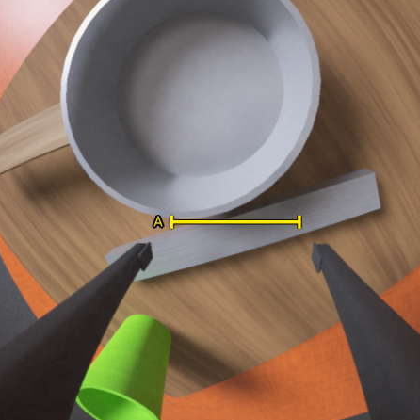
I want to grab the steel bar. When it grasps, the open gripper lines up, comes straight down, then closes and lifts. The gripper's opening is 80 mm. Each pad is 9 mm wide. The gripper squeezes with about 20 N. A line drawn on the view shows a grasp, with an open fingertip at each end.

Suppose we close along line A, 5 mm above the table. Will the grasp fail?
Yes.
